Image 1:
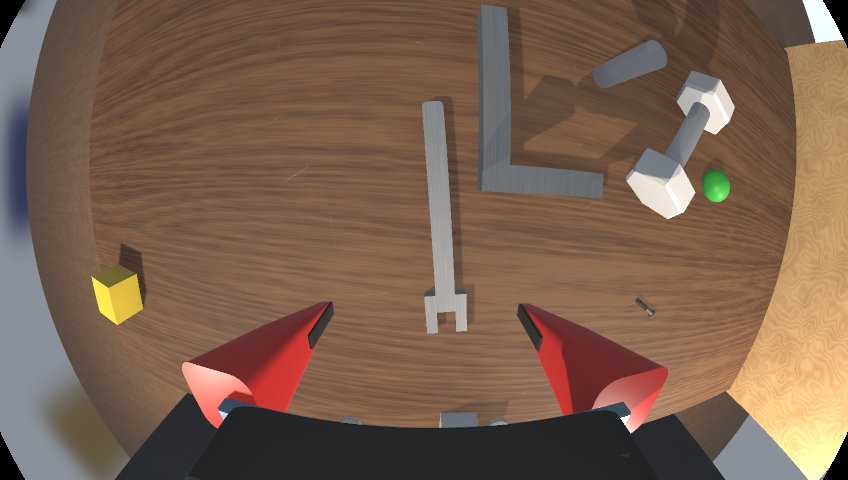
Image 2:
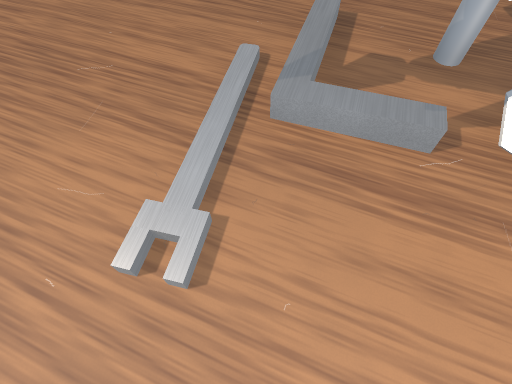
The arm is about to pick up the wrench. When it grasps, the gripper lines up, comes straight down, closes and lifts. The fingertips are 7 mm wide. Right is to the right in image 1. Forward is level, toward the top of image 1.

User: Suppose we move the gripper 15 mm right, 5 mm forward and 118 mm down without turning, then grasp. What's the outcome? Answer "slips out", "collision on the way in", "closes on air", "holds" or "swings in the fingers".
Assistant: holds

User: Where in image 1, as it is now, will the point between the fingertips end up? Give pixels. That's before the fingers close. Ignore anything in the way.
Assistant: (443, 239)

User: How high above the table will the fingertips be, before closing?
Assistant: 7 mm
